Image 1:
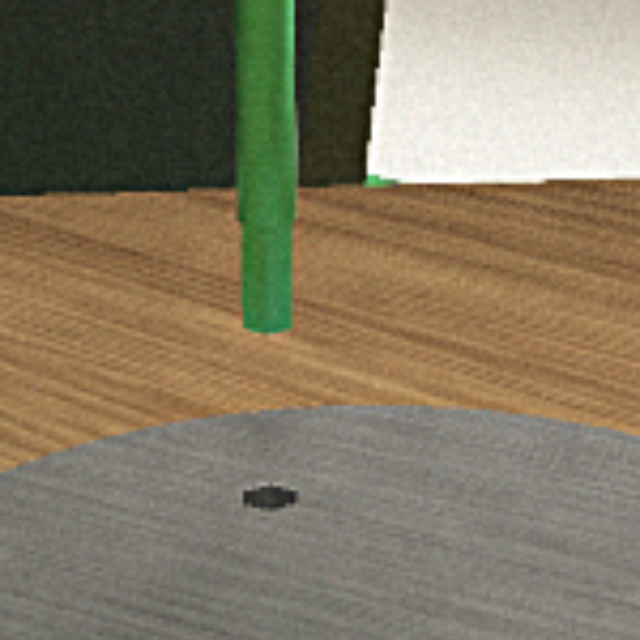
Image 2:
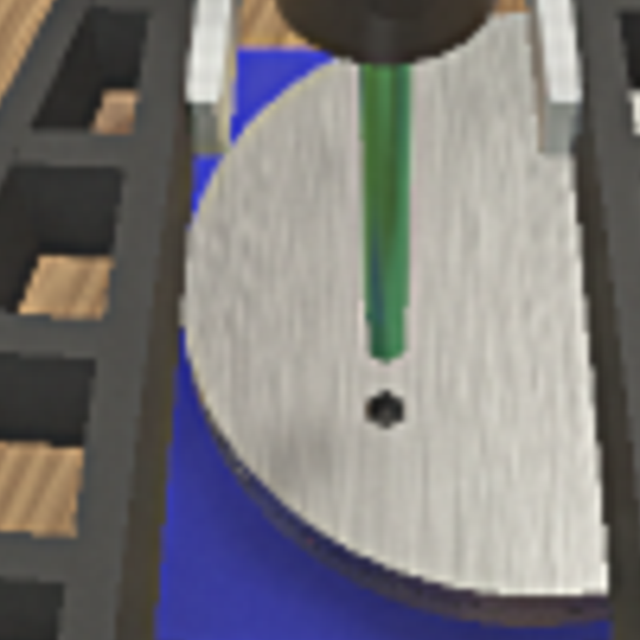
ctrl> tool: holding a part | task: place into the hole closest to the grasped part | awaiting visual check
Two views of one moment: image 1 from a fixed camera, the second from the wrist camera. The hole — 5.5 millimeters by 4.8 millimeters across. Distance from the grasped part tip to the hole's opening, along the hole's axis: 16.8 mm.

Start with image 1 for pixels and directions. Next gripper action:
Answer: It's lined up and straight, so slide it straight in.
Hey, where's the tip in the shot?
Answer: x=267, y=325
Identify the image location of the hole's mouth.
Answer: x=270, y=496
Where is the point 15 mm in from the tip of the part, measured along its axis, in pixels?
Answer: x=265, y=162
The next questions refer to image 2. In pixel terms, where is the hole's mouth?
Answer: x=385, y=409
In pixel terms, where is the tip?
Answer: x=385, y=346
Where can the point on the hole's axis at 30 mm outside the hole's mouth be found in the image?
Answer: x=385, y=289
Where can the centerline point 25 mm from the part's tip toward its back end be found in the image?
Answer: x=385, y=231
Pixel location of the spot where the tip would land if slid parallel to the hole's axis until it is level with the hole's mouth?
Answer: x=385, y=409
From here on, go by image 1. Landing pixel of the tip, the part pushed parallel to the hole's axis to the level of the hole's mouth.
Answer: x=270, y=496
